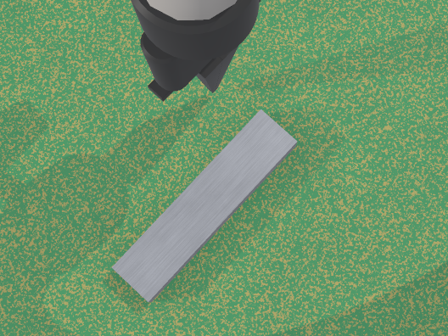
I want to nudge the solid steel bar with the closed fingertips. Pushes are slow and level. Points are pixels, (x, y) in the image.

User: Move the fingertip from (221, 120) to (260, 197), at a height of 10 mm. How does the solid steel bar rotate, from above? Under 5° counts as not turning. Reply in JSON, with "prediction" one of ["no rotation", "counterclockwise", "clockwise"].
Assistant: {"prediction": "clockwise"}
